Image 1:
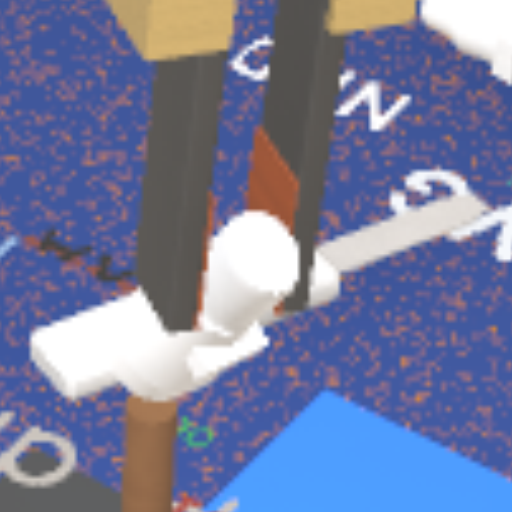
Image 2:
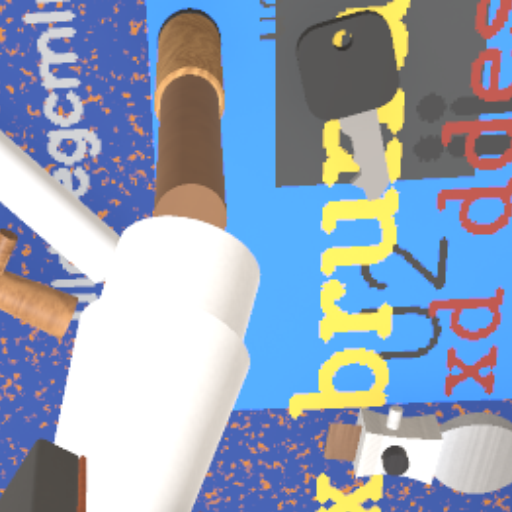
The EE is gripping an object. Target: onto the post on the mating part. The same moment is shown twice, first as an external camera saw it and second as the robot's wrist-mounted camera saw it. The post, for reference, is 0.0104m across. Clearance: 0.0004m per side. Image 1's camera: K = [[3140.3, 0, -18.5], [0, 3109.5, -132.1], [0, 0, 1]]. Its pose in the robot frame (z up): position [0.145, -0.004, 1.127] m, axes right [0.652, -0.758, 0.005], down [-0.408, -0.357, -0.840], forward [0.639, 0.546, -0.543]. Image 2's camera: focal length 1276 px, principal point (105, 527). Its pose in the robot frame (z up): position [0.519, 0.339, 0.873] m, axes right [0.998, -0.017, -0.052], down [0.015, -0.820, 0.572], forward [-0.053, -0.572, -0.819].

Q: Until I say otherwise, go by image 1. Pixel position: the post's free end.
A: (151, 405)
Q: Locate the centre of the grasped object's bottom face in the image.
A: (154, 353)
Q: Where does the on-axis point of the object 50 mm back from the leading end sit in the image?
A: (234, 279)
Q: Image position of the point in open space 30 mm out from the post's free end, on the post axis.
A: (156, 290)
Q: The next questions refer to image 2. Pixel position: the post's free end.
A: (190, 219)
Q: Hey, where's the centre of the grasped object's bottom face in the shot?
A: (189, 261)
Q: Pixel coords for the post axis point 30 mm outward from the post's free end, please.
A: (190, 311)
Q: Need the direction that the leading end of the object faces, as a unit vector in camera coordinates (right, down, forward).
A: [0.27, -0.89, 0.36]
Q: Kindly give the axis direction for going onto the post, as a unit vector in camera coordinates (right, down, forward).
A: [0.05, -0.57, 0.82]
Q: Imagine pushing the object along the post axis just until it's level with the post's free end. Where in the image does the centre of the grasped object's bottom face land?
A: (189, 221)
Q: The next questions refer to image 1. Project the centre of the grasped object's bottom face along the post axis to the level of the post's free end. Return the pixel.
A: (152, 406)
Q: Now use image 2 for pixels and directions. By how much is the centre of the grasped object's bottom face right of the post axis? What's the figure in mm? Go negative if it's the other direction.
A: -0.2
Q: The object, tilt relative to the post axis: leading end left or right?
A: right
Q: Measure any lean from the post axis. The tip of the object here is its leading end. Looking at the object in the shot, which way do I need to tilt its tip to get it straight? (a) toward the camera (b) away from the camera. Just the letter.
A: b
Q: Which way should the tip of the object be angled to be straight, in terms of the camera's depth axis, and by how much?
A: Away from the camera, 32.0°
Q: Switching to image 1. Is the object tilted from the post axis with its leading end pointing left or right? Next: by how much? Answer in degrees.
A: left, 16.1°
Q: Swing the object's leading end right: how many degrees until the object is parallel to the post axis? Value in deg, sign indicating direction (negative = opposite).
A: +16.1
